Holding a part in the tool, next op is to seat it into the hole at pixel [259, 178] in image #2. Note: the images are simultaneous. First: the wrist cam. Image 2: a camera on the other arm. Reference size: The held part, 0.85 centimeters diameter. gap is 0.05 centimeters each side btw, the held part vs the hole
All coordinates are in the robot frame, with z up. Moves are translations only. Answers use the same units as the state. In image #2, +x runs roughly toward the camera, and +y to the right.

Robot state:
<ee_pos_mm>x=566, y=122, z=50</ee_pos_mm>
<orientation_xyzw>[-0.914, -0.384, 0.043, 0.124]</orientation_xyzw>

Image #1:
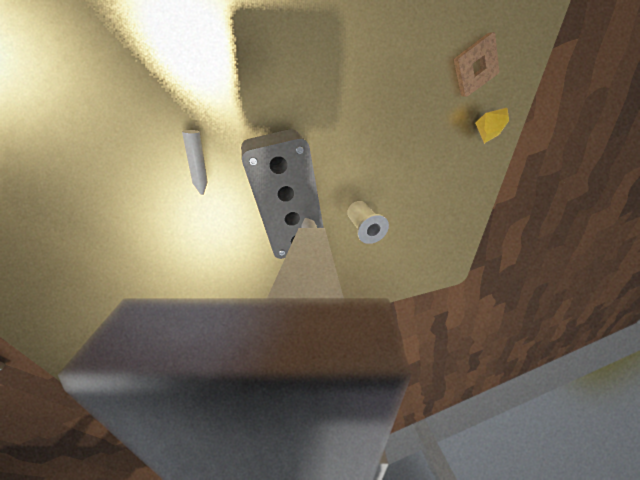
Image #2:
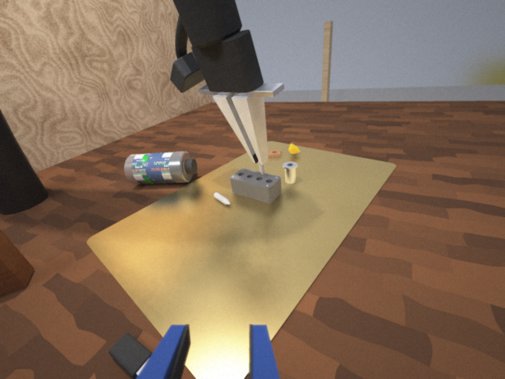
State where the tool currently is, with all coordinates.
x=566, y=122, z=50
